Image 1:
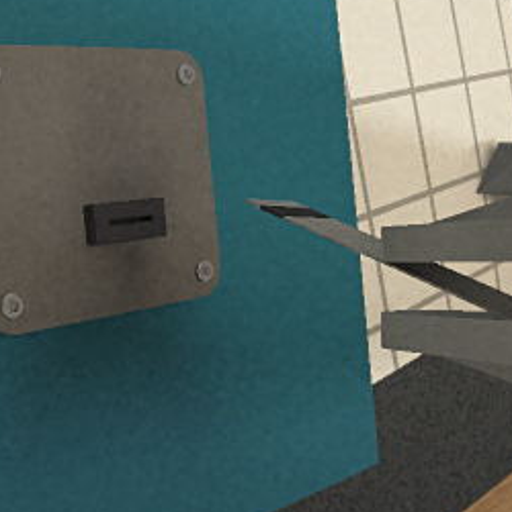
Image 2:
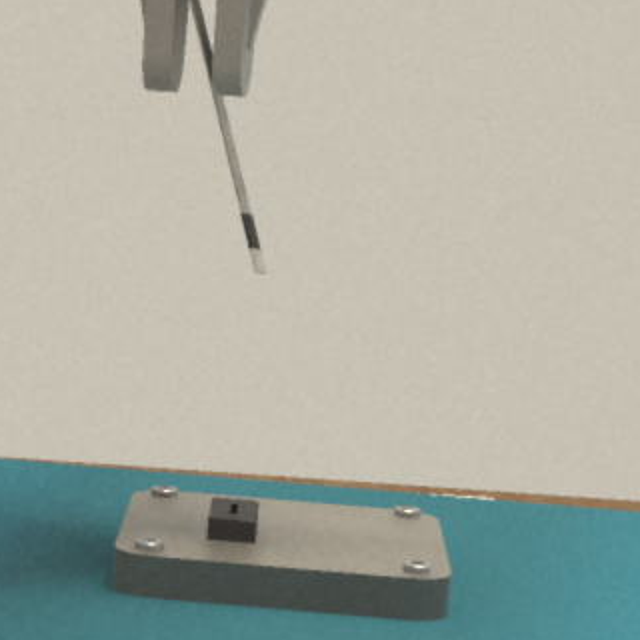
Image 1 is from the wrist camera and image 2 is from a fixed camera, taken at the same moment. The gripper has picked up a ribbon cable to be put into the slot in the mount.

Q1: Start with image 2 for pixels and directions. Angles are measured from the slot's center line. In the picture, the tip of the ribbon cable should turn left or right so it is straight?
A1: left
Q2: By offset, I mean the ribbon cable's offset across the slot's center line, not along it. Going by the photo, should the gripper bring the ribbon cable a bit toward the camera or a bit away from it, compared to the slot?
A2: A bit toward the camera, 1.3 mm.
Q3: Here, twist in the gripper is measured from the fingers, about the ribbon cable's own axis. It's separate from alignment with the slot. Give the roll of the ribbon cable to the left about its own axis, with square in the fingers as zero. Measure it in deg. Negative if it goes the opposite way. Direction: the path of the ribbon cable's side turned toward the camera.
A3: 0
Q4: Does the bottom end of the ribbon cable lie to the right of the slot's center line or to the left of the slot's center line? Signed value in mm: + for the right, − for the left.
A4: 1.3
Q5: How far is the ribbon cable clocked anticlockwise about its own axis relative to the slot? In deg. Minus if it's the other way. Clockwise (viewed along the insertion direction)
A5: -6
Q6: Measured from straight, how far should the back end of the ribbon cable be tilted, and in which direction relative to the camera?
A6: 9°, toward the camera
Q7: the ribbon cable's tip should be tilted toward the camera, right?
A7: no
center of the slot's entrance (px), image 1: [132, 220]
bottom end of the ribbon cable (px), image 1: [270, 201]
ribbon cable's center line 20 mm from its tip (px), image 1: [350, 237]
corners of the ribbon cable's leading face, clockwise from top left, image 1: [245, 198], [293, 201], [293, 204], [245, 202]
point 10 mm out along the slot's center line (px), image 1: [164, 217]
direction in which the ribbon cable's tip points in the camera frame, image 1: [-0.65, -0.31, 0.69]
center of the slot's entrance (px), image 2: [234, 507]
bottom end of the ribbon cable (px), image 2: [260, 272]
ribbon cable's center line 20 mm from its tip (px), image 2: [232, 156]
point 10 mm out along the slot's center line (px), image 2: [238, 448]
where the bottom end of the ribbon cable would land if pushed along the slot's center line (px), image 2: [242, 507]
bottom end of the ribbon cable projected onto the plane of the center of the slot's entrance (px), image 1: [126, 214]
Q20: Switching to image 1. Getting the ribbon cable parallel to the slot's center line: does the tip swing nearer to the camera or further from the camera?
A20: nearer
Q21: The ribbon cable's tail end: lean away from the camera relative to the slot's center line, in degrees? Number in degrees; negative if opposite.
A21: -8
